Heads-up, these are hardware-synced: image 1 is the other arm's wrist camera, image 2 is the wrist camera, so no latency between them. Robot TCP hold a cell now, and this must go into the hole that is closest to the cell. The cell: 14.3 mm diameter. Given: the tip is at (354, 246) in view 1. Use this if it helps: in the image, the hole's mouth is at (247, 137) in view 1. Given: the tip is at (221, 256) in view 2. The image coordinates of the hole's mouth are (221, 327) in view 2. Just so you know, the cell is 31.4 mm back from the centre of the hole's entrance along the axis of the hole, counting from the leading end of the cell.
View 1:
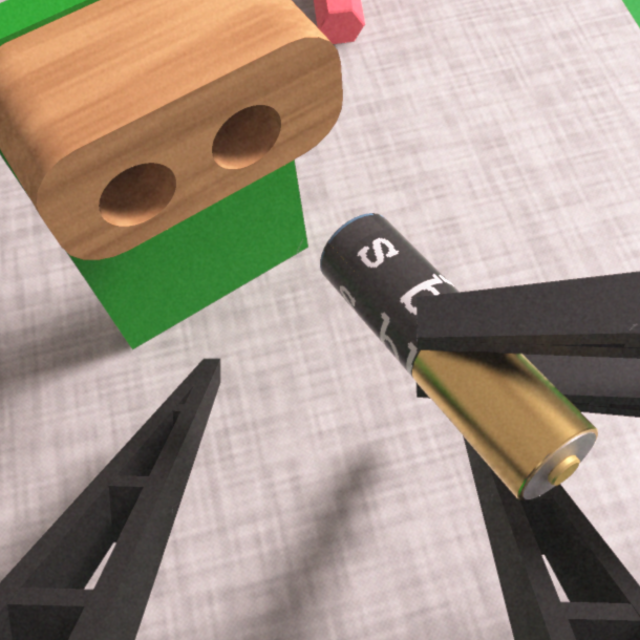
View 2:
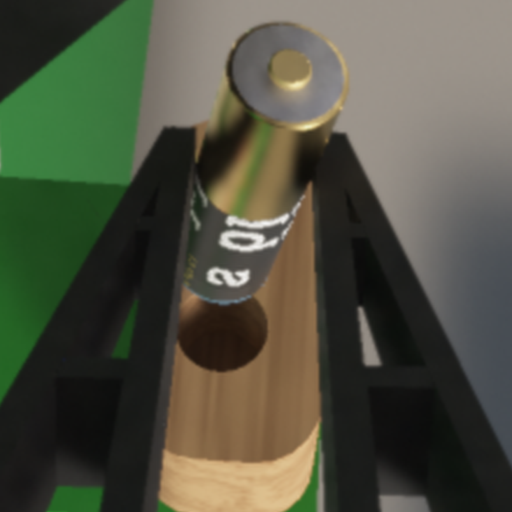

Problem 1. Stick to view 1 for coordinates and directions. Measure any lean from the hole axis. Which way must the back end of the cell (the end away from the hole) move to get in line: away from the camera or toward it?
Away from the camera

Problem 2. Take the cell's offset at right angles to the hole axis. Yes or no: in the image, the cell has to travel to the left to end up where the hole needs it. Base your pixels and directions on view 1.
Yes

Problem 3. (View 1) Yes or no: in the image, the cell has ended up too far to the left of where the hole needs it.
No
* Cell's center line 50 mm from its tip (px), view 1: (560, 466)
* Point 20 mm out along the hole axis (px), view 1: (305, 209)
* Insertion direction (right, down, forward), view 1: [-0.57, -0.72, 0.40]
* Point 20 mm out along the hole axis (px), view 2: (222, 274)
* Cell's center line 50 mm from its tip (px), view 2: (288, 72)
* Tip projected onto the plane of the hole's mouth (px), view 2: (221, 343)
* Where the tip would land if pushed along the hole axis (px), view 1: (259, 131)
